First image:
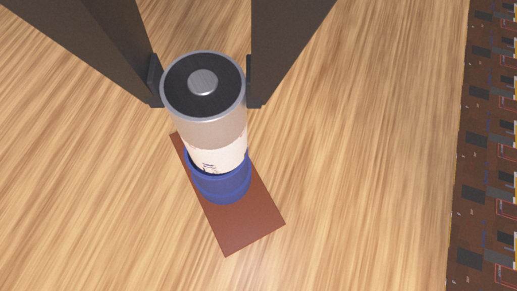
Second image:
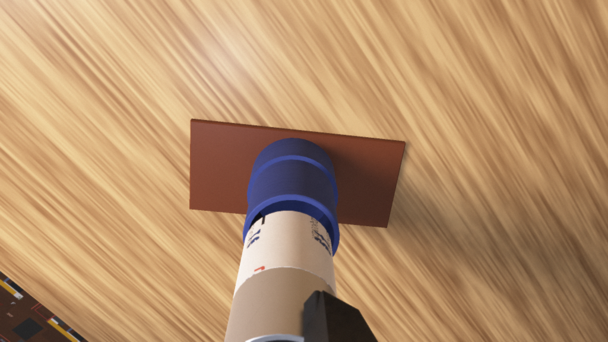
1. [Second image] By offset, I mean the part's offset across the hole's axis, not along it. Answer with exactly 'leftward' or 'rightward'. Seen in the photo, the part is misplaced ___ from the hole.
leftward

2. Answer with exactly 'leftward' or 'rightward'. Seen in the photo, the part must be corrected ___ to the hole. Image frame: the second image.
rightward

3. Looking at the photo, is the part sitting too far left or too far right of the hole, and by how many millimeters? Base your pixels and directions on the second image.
Too far left, 1.1 mm

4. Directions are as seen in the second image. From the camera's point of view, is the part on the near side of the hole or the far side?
The far side.

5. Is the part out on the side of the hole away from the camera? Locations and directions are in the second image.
Yes

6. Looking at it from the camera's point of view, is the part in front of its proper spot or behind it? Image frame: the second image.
behind
